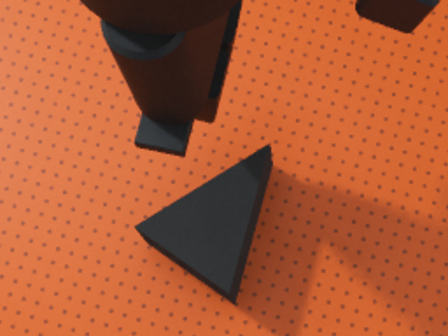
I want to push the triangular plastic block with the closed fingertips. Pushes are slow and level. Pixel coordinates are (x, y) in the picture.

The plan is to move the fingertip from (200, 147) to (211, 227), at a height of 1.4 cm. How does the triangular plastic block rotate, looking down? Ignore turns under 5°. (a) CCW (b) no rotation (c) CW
b

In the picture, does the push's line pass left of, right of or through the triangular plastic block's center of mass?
Through it

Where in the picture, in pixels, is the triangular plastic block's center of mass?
(215, 228)

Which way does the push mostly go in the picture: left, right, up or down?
down
